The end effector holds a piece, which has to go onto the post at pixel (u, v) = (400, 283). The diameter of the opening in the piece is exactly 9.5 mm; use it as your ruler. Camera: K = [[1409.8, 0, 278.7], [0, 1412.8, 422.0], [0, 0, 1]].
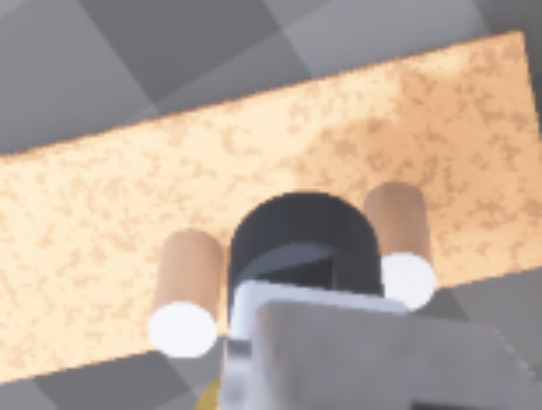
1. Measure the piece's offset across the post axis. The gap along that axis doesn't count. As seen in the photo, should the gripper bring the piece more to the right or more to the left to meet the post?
It should bring it more to the right.
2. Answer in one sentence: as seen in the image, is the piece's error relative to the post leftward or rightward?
Its error is leftward.
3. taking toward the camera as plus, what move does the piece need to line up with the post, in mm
-11 mm
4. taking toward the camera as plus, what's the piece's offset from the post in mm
+11 mm
